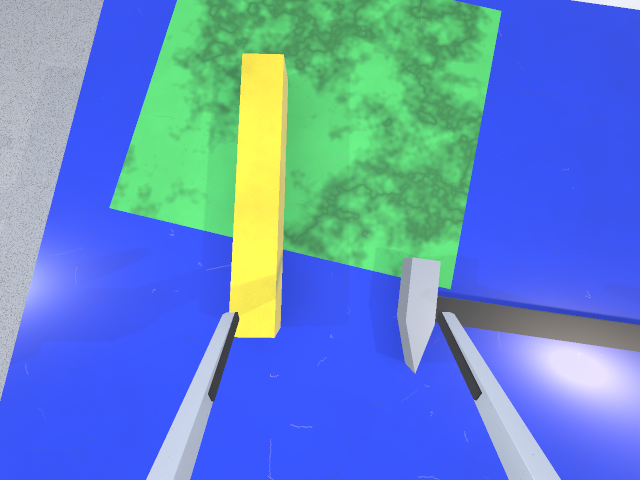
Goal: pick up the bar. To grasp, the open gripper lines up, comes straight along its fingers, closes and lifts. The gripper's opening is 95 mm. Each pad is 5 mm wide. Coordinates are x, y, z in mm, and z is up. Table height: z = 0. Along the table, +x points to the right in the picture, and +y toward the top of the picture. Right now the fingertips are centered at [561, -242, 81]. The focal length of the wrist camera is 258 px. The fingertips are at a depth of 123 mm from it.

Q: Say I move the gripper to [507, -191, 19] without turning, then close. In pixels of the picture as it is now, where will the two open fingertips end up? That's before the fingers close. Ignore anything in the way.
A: [193, 227] and [322, 228]

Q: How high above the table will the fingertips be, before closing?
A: 19 mm

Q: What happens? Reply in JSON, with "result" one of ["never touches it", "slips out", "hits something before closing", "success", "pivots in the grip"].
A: {"result": "success"}
